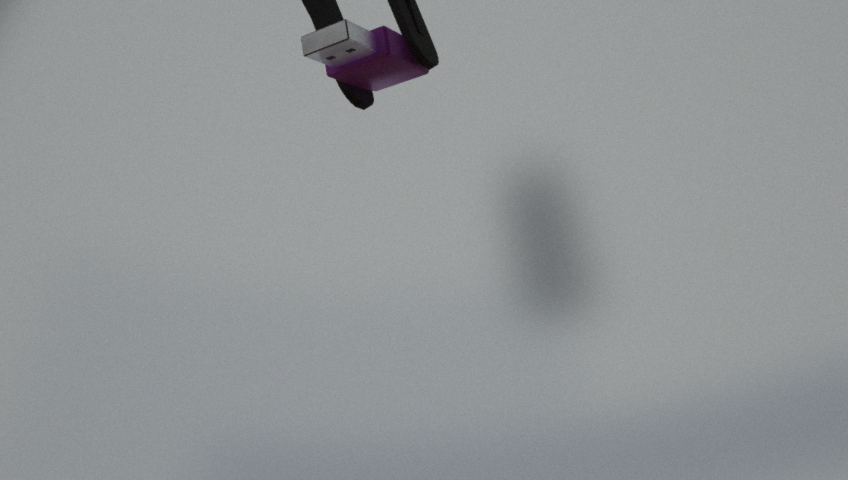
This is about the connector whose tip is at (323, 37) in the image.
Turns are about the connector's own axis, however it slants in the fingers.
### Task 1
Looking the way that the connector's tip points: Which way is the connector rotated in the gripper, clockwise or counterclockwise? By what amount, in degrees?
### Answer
13.2° counterclockwise
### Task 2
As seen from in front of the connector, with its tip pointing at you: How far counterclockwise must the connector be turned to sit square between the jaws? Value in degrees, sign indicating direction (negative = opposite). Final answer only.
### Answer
13.2
